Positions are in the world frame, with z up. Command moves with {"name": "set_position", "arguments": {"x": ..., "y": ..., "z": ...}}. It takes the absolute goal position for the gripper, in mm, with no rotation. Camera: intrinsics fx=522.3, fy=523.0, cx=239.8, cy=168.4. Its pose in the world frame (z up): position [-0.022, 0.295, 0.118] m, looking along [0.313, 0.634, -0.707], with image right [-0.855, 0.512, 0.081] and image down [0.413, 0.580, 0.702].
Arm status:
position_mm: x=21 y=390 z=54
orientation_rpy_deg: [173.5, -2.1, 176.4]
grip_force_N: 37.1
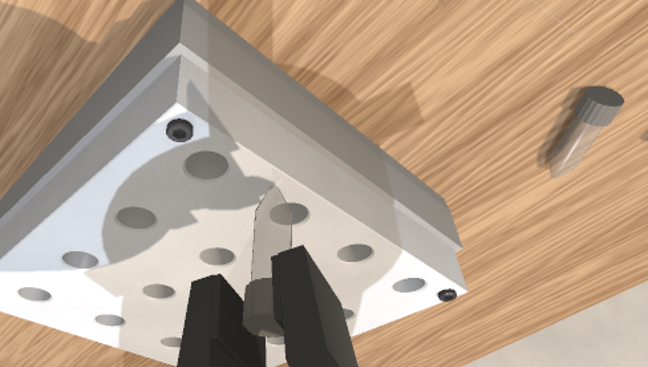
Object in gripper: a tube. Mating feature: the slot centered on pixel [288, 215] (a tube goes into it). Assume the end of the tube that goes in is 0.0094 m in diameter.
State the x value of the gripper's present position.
21

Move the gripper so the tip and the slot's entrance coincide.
{"name": "set_position", "arguments": {"x": 24, "y": 405, "z": 52}}
